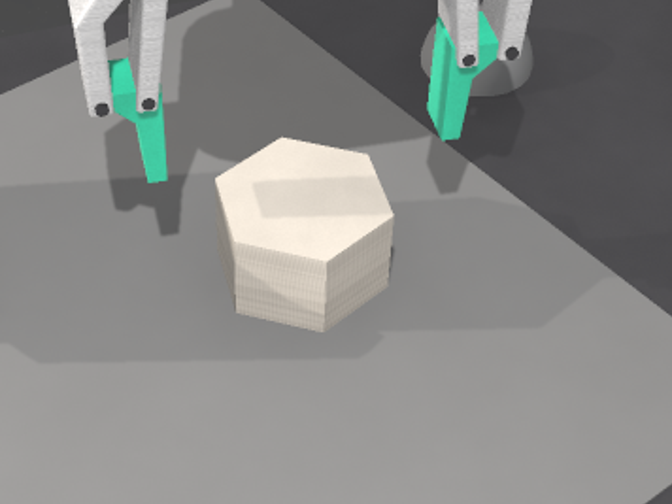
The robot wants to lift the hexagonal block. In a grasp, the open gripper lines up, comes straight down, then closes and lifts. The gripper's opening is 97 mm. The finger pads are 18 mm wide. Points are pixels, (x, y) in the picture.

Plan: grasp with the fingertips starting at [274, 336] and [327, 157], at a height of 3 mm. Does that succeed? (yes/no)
yes
